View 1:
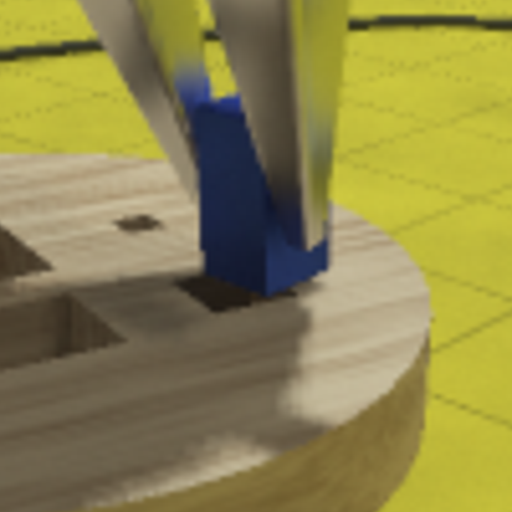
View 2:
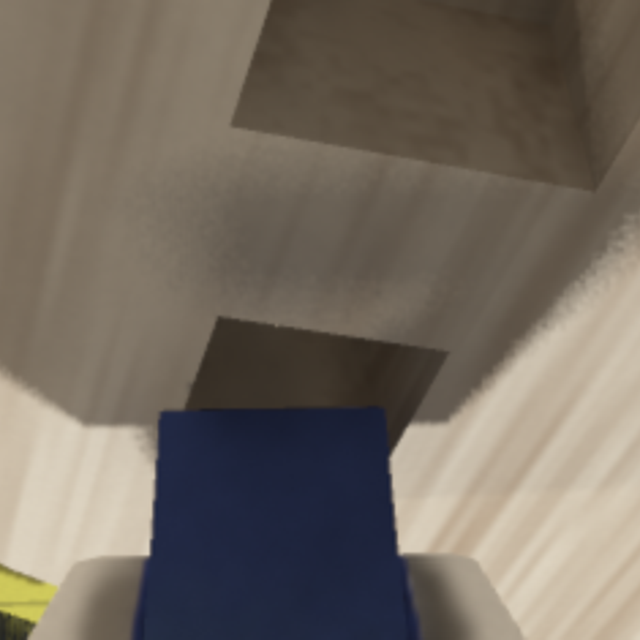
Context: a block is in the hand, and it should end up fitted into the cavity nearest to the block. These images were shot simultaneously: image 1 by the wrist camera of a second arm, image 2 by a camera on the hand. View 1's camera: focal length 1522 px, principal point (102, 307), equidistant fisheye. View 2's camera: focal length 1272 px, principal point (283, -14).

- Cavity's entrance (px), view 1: (233, 288)
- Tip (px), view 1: (266, 272)
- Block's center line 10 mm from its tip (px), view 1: (264, 216)
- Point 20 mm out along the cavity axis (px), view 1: (233, 172)
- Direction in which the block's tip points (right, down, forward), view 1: [0.07, 0.91, 0.40]
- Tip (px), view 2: (272, 468)
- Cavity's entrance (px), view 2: (304, 402)
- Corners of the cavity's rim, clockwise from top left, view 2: (217, 315), (450, 351), (379, 477), (168, 449)
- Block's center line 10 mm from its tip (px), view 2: (274, 608)
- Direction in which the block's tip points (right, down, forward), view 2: [-0.02, -0.59, 0.80]
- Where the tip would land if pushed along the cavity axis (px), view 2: (272, 445)
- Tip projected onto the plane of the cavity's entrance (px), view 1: (265, 283)

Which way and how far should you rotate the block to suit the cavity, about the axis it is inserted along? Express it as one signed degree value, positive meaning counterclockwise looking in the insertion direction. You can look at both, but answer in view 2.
-15°

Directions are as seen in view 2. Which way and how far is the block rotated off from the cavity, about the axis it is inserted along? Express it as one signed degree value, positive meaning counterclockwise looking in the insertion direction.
+15°

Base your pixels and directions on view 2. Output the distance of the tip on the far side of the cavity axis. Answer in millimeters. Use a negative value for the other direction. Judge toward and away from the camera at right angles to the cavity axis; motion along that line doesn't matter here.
5.3

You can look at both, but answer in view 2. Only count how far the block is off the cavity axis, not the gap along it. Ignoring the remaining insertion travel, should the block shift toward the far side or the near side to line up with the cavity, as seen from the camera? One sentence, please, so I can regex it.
It should shift toward the near side.
